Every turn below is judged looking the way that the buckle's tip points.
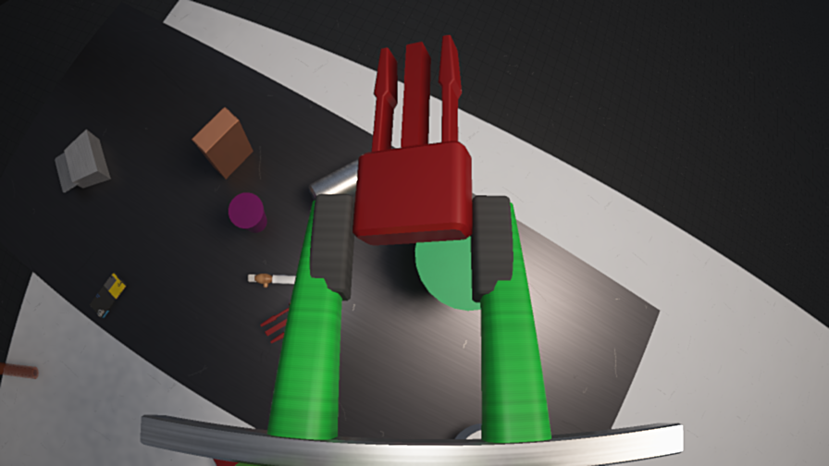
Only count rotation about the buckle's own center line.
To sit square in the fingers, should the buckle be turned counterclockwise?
No
